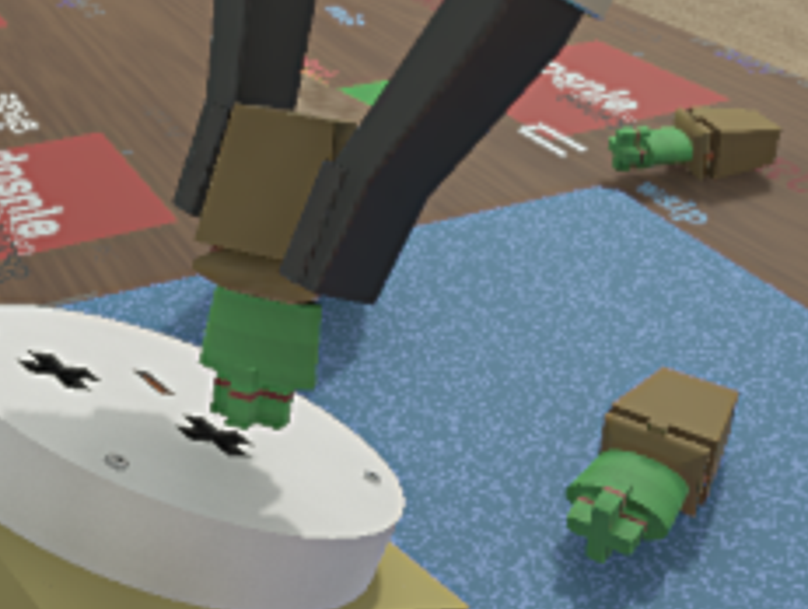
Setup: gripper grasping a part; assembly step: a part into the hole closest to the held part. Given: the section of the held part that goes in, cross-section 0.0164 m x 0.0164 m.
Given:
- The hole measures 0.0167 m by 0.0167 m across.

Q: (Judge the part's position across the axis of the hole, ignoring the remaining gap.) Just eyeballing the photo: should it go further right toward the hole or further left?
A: It should go further left.

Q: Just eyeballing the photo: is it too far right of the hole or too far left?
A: It's too far right.

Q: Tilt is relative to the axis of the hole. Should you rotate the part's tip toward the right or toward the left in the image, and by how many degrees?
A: Toward the left, 13°
